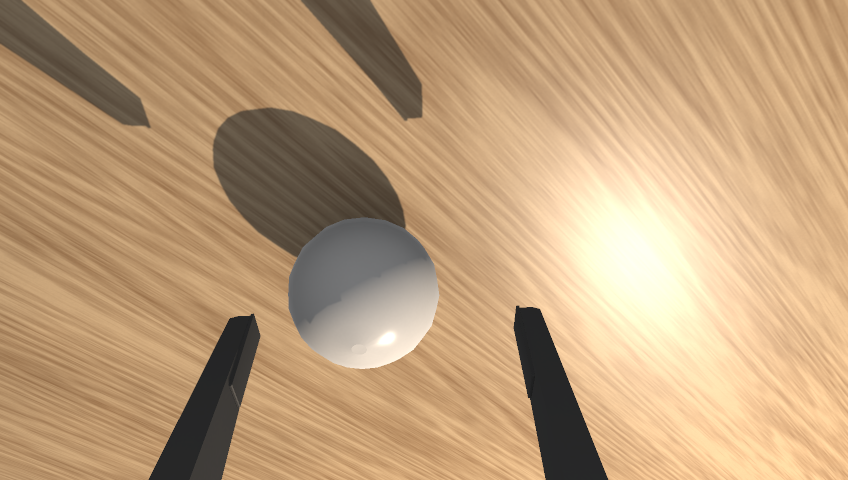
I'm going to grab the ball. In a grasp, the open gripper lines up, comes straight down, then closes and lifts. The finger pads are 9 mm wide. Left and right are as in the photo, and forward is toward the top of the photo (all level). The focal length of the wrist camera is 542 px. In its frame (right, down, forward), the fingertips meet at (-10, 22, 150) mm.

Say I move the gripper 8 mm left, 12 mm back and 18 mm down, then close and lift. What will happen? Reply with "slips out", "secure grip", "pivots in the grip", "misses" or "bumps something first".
secure grip
